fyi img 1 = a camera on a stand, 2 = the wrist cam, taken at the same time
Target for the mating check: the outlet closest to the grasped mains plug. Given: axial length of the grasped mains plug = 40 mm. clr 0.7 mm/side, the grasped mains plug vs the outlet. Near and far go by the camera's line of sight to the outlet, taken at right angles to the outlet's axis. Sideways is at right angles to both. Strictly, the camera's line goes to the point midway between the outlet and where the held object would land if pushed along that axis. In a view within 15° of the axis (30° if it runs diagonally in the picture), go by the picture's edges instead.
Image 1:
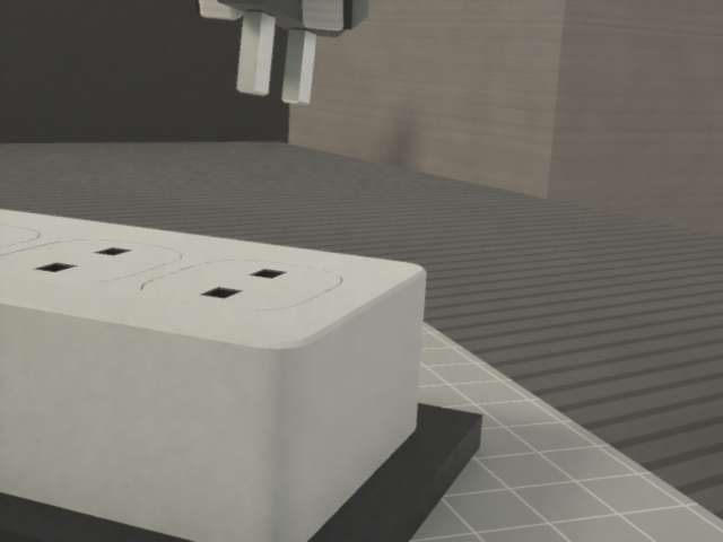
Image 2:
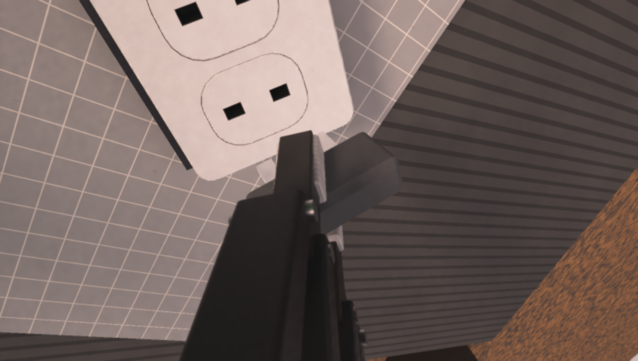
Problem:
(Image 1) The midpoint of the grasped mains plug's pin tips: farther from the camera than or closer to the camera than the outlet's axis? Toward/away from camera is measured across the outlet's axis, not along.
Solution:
Farther

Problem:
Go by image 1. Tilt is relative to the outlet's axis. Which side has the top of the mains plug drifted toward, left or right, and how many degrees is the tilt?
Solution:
Right, 4°

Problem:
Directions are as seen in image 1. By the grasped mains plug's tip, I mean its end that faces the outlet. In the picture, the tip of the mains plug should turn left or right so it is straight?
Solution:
right

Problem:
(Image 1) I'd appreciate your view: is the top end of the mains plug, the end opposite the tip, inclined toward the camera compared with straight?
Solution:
No

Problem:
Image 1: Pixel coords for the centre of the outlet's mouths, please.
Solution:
(245,282)

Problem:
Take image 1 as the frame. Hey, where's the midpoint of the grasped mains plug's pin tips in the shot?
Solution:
(274,98)

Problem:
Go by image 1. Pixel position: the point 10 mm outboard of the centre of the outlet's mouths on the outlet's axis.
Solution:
(247,238)

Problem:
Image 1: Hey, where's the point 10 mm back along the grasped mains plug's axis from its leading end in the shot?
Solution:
(279,51)

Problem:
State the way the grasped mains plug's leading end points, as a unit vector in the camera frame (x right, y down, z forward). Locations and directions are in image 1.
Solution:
[-0.11, 0.99, 0.11]

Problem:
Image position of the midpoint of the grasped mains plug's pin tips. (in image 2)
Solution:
(290,151)

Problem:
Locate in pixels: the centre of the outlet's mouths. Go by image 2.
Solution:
(257,101)

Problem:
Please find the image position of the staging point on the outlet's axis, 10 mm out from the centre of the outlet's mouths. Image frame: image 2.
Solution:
(262,111)

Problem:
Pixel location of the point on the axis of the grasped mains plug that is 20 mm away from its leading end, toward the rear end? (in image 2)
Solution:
(314,179)

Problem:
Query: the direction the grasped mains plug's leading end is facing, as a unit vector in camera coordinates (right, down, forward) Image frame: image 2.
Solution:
[-0.44, -0.51, 0.74]

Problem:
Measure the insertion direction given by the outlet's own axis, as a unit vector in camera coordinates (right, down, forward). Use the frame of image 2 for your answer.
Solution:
[-0.33, -0.55, 0.76]

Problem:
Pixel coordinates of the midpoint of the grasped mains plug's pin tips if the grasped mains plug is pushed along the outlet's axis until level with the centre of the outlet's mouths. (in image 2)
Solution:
(266,107)

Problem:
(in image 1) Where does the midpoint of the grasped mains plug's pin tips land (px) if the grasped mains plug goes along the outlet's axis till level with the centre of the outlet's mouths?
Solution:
(268,282)
